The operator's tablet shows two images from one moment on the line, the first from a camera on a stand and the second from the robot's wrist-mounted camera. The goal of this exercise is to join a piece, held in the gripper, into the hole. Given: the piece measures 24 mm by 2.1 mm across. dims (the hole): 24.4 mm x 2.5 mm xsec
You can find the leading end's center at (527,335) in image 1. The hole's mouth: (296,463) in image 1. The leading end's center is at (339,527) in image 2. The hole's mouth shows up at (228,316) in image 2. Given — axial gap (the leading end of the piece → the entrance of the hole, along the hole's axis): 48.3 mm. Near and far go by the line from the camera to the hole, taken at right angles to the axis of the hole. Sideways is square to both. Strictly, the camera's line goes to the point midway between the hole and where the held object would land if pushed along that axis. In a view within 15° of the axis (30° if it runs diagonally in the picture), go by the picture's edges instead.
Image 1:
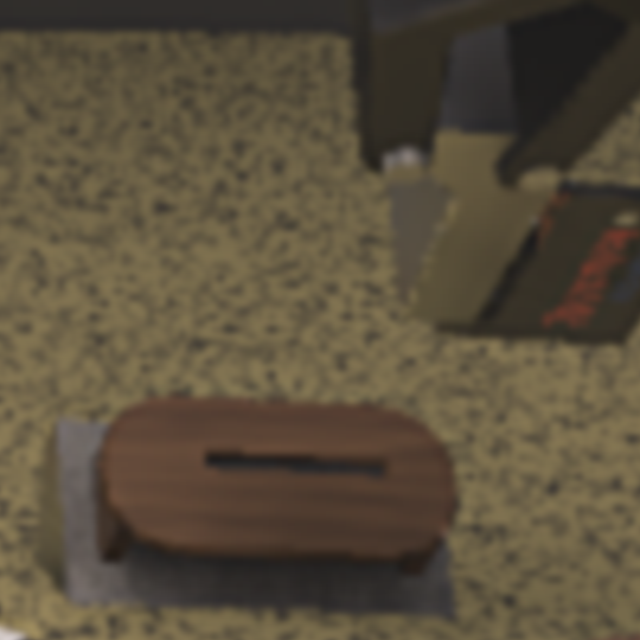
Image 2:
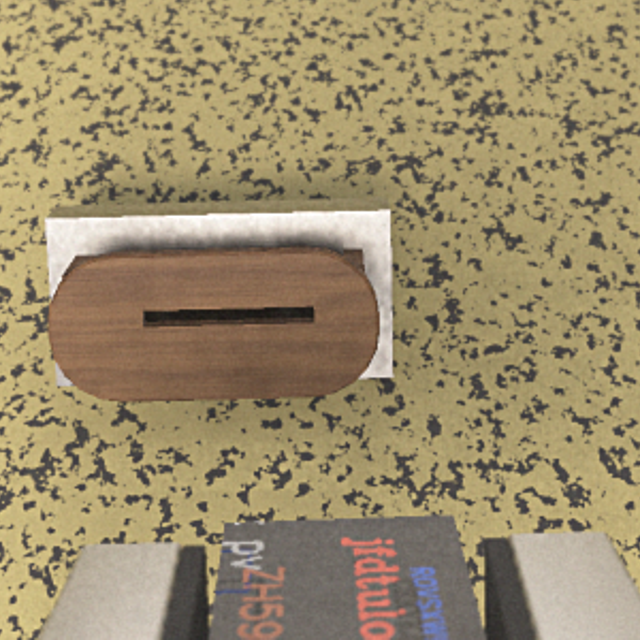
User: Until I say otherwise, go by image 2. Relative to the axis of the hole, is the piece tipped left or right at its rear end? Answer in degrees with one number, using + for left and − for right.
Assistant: -0.9
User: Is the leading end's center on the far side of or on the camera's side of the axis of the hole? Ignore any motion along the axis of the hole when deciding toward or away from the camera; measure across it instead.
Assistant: Far side
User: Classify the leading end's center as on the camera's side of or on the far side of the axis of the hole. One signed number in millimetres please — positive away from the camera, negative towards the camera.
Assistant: +4.7
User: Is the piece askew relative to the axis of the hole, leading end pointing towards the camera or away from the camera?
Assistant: Away
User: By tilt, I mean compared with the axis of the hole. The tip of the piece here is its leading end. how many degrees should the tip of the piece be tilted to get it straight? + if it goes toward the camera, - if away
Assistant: +2.7°
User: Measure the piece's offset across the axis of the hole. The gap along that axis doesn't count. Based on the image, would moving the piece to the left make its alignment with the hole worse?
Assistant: No
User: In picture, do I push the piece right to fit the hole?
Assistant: No
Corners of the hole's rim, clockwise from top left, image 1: (204,451), (387,459), (388,476), (205,468)
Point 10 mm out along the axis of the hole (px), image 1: (316,427)
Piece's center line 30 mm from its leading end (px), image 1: (610,199)
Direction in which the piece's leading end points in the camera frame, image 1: [-0.19, 0.43, 0.88]
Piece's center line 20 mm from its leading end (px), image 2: (345,629)
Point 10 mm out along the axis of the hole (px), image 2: (222,341)
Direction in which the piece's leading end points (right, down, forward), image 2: [-0.03, -0.15, 0.99]
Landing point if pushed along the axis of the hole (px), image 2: (336,358)
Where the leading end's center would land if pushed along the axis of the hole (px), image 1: (414,515)
